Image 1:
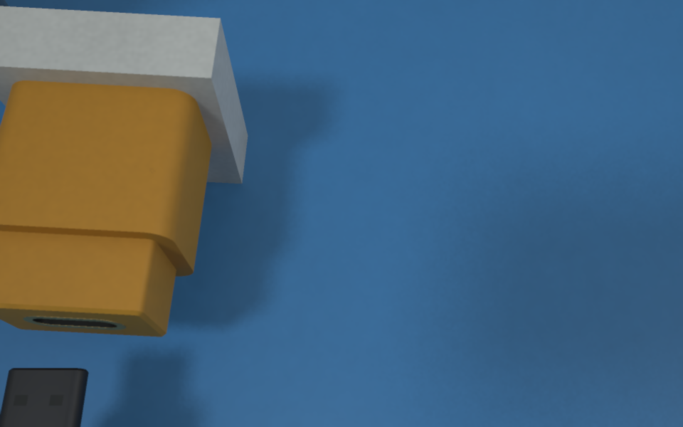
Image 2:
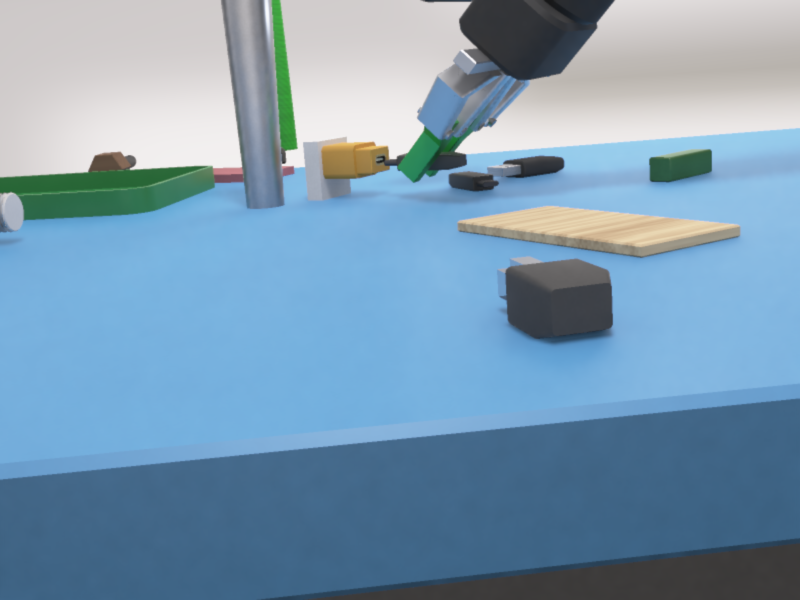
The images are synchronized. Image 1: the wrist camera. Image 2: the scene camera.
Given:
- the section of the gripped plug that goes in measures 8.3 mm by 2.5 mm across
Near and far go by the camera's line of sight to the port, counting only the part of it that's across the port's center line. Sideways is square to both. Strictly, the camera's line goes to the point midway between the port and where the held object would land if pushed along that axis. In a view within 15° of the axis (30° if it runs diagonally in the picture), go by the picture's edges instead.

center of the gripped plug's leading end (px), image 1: (49, 369)
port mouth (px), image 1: (75, 322)
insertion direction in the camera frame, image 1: [0.05, -0.92, 0.39]
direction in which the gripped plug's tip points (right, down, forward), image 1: [0.00, -0.92, 0.39]
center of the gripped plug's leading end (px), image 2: (387, 162)
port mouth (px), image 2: (380, 159)
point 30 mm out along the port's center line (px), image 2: (438, 158)
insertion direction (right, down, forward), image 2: [-0.88, -0.04, 0.48]
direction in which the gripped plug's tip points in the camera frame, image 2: [-0.90, -0.03, 0.43]
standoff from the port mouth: 4.8 mm
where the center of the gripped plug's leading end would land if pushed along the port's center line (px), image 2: (378, 162)
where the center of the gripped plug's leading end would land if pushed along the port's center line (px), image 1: (59, 324)

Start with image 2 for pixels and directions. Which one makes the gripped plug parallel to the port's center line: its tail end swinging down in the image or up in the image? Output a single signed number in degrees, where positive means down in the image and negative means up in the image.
0

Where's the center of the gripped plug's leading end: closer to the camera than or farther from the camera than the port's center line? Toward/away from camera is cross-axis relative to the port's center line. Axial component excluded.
closer

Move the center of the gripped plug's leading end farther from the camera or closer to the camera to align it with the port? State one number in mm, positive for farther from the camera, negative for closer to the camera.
2.1

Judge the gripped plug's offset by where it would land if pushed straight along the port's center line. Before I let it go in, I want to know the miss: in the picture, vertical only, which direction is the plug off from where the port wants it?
Down

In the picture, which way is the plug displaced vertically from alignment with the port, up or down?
Down

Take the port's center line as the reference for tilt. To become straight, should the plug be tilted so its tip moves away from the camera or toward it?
It should be tilted so its tip moves away from the camera.

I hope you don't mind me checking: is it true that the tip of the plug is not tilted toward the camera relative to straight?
No

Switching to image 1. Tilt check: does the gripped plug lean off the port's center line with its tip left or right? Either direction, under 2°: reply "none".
left
